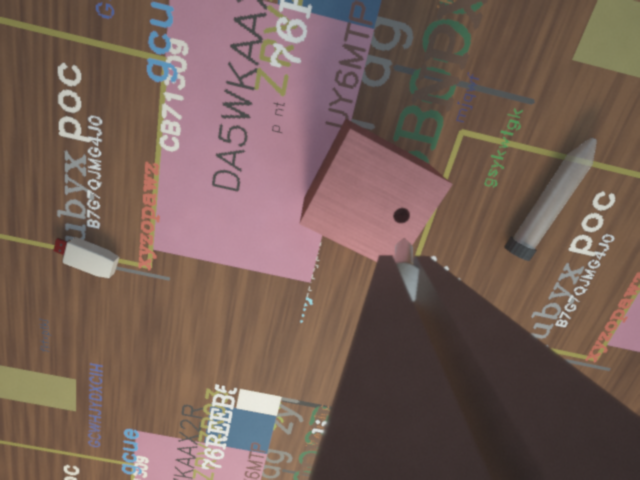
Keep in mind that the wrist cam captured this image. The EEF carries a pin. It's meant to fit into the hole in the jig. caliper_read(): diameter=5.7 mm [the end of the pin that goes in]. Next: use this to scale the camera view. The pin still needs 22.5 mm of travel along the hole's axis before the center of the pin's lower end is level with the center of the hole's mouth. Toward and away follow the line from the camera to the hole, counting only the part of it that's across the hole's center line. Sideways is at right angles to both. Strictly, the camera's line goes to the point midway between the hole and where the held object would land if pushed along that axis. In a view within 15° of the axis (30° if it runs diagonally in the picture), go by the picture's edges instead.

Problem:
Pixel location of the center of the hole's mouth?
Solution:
(401, 215)
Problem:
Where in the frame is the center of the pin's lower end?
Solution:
(404, 238)
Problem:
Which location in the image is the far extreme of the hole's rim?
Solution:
(405, 222)
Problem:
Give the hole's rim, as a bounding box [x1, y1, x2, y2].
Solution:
[393, 207, 410, 223]
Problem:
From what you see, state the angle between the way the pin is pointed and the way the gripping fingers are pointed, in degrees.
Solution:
11°
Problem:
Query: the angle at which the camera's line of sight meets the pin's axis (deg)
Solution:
22°
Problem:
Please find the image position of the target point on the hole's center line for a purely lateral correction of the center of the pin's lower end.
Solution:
(412, 236)
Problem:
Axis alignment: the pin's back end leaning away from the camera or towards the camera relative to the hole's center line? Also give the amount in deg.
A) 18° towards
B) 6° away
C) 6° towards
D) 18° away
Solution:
C
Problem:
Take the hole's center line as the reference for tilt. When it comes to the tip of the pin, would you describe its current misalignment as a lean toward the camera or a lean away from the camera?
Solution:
Away
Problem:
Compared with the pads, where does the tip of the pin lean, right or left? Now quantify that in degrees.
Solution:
Right, 11°
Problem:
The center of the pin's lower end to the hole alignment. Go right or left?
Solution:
Right
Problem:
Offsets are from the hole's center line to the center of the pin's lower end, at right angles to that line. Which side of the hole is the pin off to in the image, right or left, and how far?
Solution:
Left, 3.0 mm
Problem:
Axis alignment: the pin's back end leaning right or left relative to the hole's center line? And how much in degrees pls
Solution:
Left, 10°
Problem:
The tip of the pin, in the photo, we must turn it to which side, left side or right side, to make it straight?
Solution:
left
